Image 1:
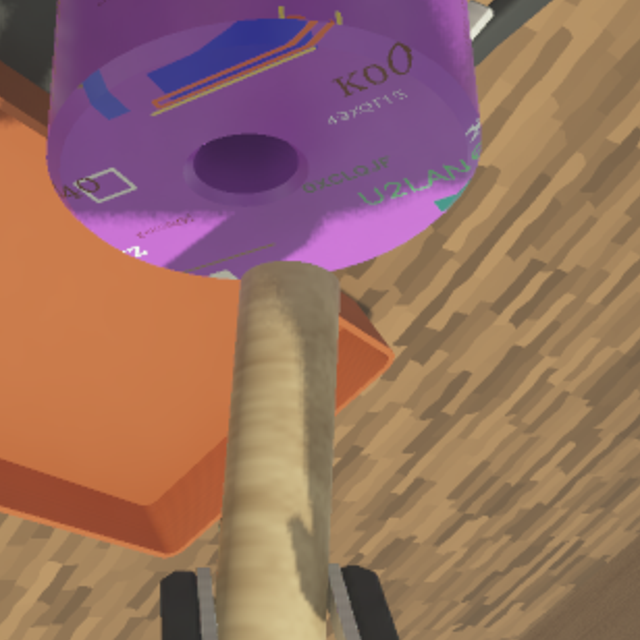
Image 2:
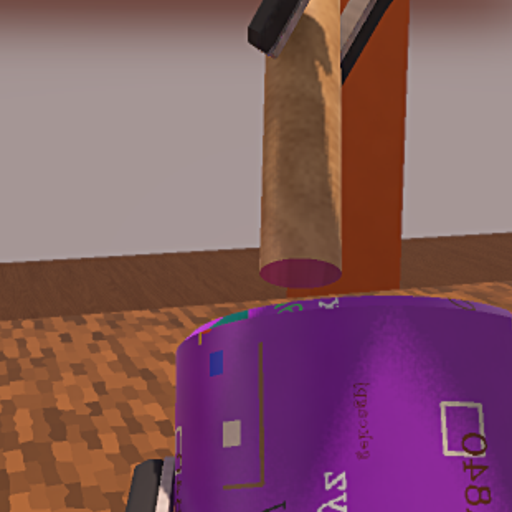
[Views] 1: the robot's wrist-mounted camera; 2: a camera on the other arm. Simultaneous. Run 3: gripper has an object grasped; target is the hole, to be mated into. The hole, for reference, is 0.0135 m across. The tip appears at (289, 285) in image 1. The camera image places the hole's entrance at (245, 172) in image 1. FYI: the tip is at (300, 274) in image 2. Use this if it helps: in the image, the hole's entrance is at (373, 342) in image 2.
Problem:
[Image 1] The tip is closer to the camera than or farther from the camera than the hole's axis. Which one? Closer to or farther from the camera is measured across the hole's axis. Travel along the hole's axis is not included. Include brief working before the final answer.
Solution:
Image 1: tip at (289, 285), hole at (245, 172)
Image 2: tip at (300, 274), hole at (373, 342)
Let g be the gap along the axis, d the offset away from image 1's camera, and s the offset to the right in image 1
s ≈ 5.4 mm
In image 1 it looks 14.8 mm out along the axis: 0.82 g + 0.57 d - 0.01 s = 14.8
In image 2 it looks -11.0 mm across the axis (right is positive): -0.93 d - 0.36 s = -11.0
Solving: g = 11.3 mm, d = 9.7 mm
So: Farther

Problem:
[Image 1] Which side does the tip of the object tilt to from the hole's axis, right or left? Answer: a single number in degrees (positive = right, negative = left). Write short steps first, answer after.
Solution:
Tip at (289, 285)
30 mm back along its center line: (276, 503)
If it were straight, that would be at (295, 504)
The difference has a component of 19.2 px left
At about 8.37 px/mm, that's 19.2 / 8.37 = 2.3 mm
Its tail end leans asin(2.3 / 30) = 4° that way, so its tip points right
So: +4

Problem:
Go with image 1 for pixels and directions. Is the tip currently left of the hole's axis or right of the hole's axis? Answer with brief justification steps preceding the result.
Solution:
Tip at (289, 285), hole at (245, 172)
Gap along the axis ≈ 11.3 mm
Pushed straight in, it lands at (287, 212)
Its miss has a component of 41.3 px right
Scale that way ≈ 7.67 px/mm
Offset = 41.3 / 7.67 = 5.4 mm
So: Right
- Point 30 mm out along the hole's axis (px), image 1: (247, 386)
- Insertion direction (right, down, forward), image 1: [0.03, -0.92, 0.39]
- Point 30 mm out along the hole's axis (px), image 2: (365, 164)
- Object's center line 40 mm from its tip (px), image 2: (302, 58)
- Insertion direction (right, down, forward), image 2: [0.02, 0.97, -0.25]
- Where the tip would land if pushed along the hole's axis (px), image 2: (302, 343)

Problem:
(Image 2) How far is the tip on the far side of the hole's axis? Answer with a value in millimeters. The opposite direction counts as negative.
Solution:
-1.0

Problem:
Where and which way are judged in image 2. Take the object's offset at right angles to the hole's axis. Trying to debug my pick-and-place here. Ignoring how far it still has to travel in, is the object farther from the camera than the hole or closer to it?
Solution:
Closer

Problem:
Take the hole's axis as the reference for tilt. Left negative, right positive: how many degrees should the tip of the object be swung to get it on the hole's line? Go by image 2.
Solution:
2°

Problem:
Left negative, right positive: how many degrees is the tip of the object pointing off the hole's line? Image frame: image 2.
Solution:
-2°
